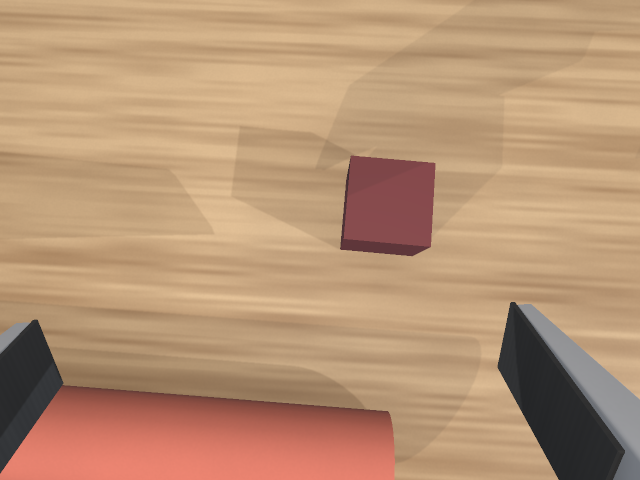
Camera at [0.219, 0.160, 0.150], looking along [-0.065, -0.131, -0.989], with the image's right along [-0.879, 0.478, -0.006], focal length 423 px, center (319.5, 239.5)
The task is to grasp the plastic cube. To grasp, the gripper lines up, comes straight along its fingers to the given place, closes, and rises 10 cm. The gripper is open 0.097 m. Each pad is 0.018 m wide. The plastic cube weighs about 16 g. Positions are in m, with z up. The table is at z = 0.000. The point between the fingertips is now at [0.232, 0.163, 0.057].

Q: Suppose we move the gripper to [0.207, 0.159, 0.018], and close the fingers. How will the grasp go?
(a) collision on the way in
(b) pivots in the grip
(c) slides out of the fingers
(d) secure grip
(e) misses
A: e
